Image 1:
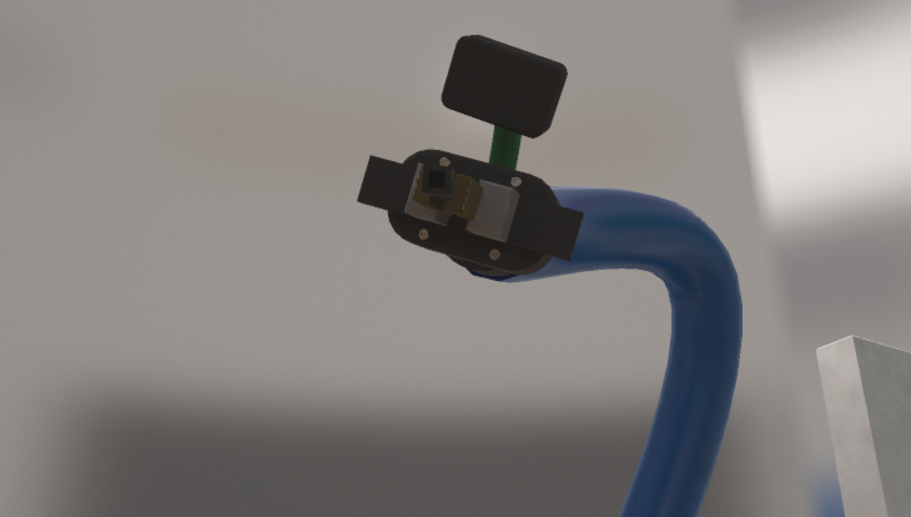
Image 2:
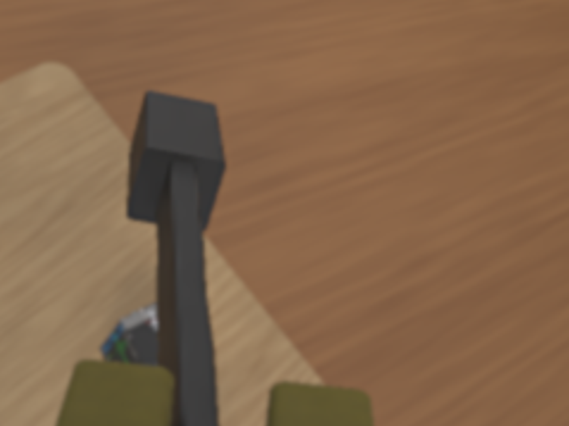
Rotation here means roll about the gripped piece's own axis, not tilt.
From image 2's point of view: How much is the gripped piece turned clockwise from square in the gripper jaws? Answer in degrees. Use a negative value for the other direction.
+11
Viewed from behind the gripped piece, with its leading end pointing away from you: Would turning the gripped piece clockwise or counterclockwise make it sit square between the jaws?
counterclockwise
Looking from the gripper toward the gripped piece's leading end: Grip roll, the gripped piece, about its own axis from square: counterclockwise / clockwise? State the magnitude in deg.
11 degrees clockwise
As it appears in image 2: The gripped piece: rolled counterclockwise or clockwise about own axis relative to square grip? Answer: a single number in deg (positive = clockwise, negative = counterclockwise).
+11
